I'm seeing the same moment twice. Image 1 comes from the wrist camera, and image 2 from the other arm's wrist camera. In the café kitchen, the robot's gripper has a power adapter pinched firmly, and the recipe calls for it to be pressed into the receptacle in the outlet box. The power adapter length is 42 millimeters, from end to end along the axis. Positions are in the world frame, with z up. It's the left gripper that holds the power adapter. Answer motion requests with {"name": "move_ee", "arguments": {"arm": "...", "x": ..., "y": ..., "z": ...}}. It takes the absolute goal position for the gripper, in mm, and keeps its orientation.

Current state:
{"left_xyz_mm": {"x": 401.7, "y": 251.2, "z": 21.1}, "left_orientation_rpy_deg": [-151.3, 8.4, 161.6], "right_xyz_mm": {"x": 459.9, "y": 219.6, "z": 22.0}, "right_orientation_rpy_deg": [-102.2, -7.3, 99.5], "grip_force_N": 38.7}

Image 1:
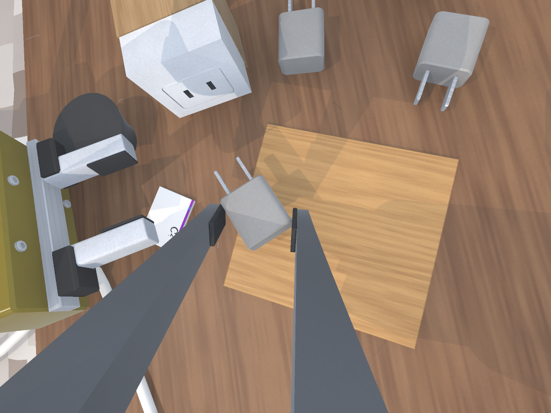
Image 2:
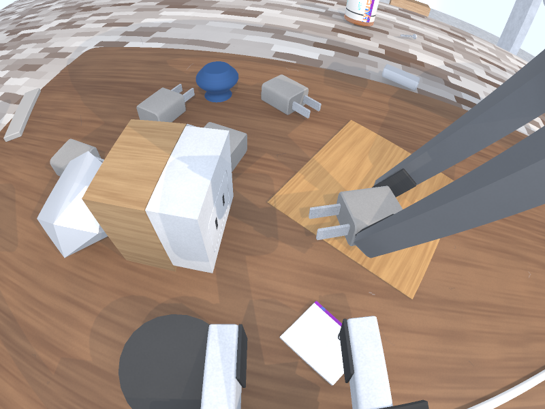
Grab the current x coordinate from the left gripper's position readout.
401.7 mm
